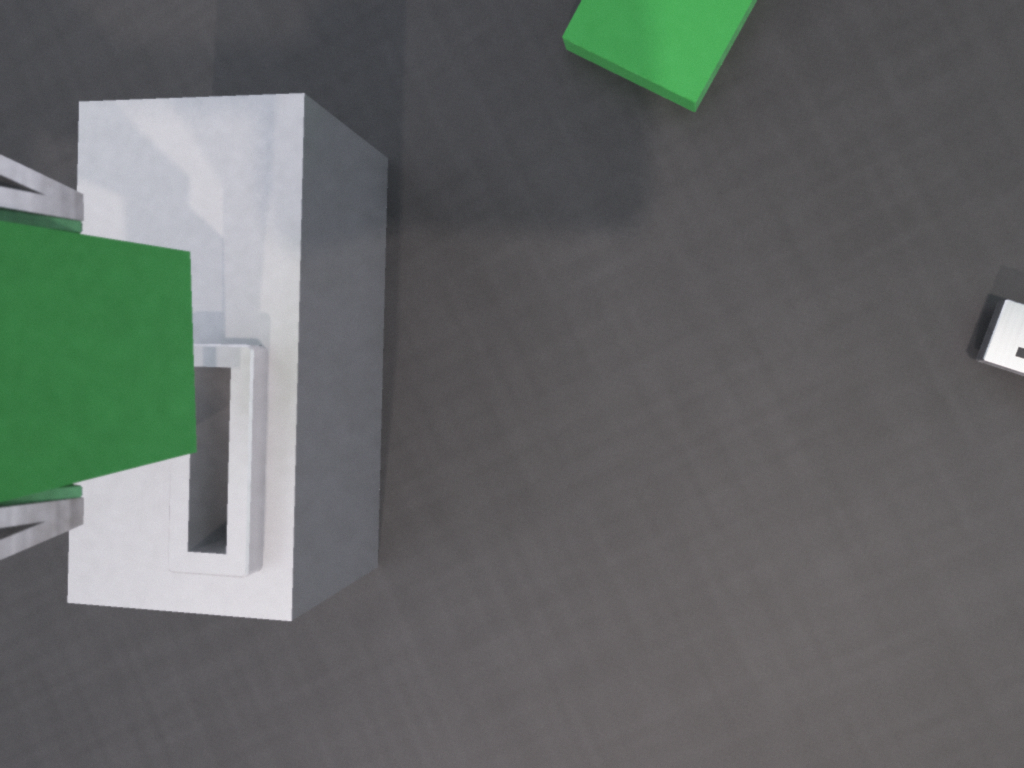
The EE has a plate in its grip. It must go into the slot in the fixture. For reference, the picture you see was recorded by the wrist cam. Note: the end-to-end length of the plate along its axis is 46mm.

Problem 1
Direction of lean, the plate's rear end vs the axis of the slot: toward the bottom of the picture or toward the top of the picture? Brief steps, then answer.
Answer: Tip at (174, 352)
30 mm back along its center line: (31, 359)
If it were straight, that would be at (31, 344)
The difference has a component of 14.6 px toward the bottom of the picture
At about 8.48 px/mm, that's 14.6 / 8.48 = 1.7 mm
Its rear end leans asin(1.7 / 30) = 3° that way, so its tip points toward the top of the picture
Answer: down
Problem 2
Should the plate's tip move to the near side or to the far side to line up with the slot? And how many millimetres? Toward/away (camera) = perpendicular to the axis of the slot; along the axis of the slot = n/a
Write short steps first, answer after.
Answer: Tip at (174, 352), slot at (209, 460)
Gap along the axis ≈ 11.9 mm
Pushed straight in, it lands at (215, 354)
Its miss has a component of 11.7 px to the near side
Scale that way ≈ 5.57 px/mm
Offset = 11.7 / 5.57 = 2.1 mm
Answer: far side, 2.1 mm
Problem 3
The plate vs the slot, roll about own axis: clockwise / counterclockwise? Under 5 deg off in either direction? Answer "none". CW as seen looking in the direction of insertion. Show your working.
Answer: Across its tip, its midline runs from (171, 252) to (178, 451)
Matched to the slot, that would run from (173, 252) to (175, 451)
So it's rolled about 1° counterclockwise
Answer: none
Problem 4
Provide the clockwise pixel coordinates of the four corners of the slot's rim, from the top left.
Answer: (191, 366), (231, 367), (226, 554), (187, 551)
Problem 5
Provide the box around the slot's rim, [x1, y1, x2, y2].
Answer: [187, 366, 231, 554]
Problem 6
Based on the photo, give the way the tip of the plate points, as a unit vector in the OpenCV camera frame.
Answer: [0.19, -0.06, 0.98]
